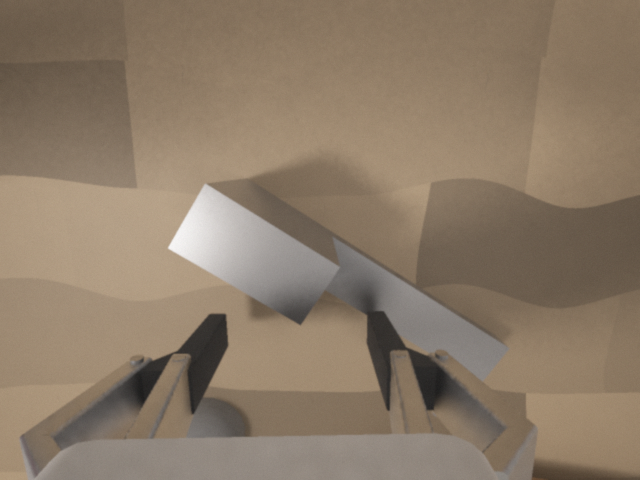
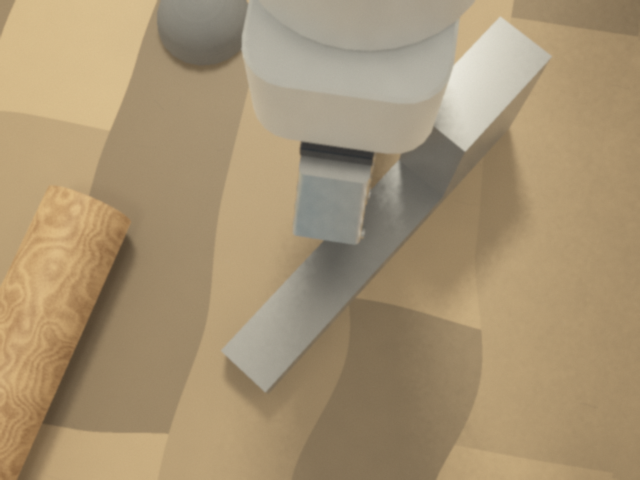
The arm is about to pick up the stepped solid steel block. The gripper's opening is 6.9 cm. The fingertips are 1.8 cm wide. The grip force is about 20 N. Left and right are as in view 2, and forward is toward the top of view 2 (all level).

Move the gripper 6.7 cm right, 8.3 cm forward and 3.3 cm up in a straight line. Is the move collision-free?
No
